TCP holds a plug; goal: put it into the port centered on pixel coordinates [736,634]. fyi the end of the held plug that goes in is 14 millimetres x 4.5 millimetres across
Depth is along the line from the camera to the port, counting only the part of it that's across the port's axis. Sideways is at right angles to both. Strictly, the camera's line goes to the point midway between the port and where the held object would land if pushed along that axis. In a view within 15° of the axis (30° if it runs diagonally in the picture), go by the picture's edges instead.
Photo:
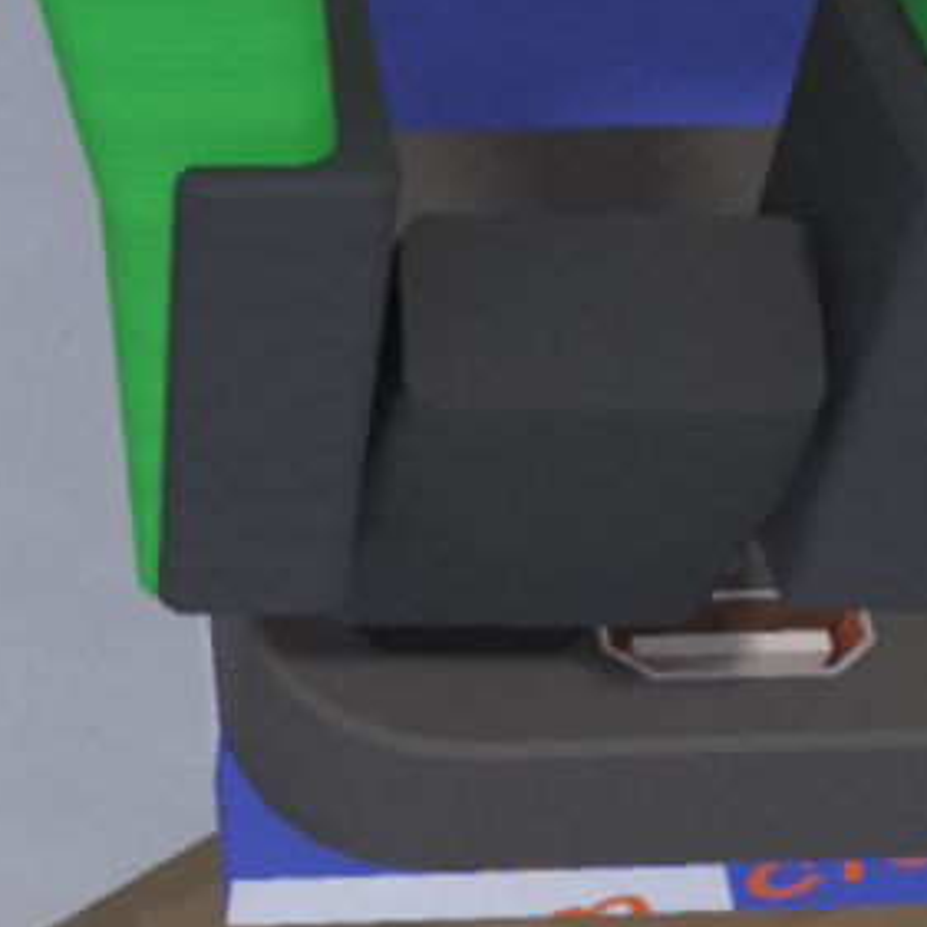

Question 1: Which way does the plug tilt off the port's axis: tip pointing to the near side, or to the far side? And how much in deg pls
Far side, 13.0°
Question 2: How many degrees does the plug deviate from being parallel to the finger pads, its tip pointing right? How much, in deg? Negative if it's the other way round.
-1.0
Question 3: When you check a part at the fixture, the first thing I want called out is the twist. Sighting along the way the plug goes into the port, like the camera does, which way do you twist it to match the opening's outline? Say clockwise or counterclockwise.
counterclockwise
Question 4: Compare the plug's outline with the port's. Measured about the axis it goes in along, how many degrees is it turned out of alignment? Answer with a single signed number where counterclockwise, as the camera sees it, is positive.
-2.1 degrees
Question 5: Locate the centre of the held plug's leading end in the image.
(468, 617)
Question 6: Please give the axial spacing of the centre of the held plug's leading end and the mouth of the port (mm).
1 mm
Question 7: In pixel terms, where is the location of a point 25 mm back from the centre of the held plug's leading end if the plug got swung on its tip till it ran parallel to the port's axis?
(572, 245)
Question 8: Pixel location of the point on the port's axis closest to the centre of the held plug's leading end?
(740, 626)
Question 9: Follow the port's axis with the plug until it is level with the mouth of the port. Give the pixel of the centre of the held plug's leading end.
(466, 625)
